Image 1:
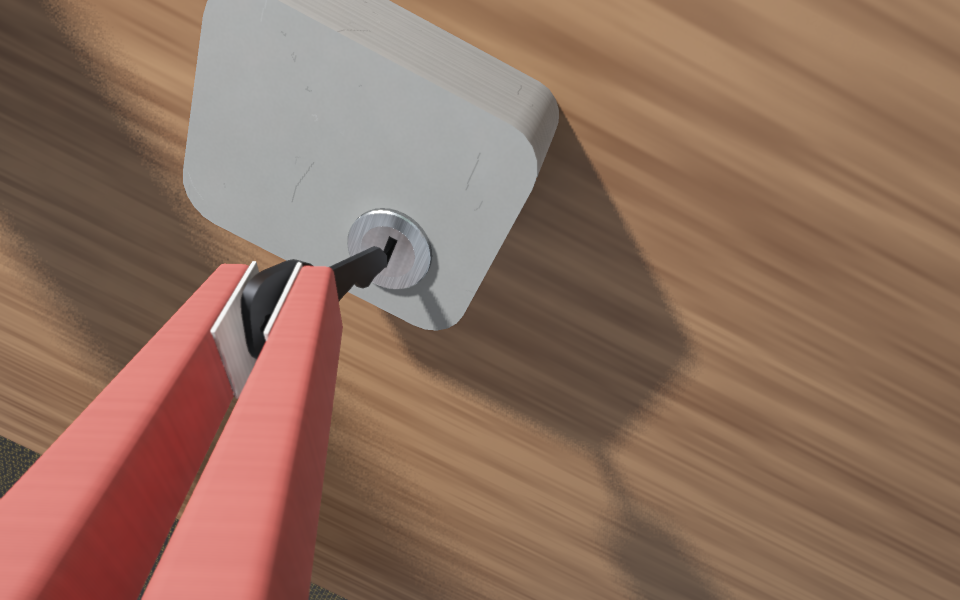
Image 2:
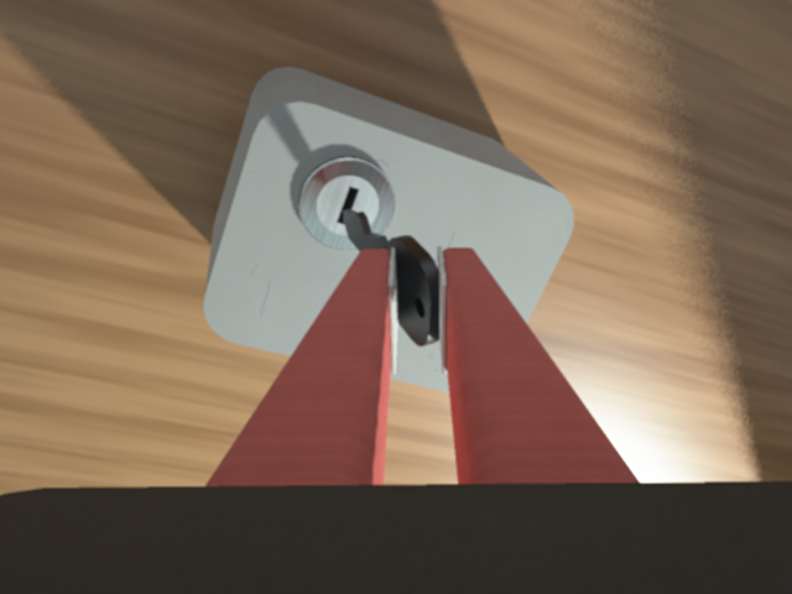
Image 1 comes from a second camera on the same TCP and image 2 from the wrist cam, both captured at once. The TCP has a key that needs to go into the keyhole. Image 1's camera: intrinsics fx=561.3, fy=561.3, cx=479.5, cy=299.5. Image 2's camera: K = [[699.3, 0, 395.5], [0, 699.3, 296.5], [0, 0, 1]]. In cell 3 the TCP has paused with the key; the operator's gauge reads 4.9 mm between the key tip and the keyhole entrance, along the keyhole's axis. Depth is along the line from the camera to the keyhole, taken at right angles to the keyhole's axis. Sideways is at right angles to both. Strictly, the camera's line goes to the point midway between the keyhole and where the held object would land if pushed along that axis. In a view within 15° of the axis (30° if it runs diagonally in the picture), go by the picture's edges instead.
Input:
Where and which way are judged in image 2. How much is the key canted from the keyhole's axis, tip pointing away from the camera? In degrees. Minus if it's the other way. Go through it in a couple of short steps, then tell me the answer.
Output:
Tip at (346, 214)
30 mm back along its center line: (402, 278)
If it were straight, that would be at (365, 268)
The difference has a component of 25.1 px farther from the camera
At about 4.56 px/mm, that's 25.1 / 4.56 = 5.5 mm
Its tail end leans asin(5.5 / 30) = 11° that way, so its tip points closer to the camera
Answer: -11

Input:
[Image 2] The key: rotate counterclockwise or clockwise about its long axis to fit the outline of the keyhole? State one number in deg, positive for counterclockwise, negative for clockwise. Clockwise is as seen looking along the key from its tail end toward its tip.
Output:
-22

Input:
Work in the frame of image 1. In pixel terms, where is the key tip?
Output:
(384, 259)

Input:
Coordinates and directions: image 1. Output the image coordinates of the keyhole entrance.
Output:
(387, 252)

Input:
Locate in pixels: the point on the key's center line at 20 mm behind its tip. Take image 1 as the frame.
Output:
(331, 286)

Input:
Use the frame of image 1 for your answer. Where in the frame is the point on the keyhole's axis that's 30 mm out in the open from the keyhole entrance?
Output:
(339, 313)

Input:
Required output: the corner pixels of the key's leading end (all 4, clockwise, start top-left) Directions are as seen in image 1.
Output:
(381, 254), (387, 255), (387, 265), (381, 263)

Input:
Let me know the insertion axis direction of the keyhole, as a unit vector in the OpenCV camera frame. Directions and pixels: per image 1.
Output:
[0.22, -0.52, 0.83]

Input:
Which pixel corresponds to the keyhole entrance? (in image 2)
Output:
(347, 205)

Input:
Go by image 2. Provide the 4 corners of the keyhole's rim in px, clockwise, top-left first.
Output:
(349, 186), (359, 189), (346, 225), (336, 222)

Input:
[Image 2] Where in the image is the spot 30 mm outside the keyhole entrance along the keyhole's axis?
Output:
(366, 256)

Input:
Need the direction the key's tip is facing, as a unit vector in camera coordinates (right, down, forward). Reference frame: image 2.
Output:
[-0.42, -0.51, 0.75]

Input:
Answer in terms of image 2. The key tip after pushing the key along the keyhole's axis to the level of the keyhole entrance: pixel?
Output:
(344, 207)

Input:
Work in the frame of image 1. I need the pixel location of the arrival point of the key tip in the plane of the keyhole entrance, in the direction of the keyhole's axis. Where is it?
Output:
(390, 251)
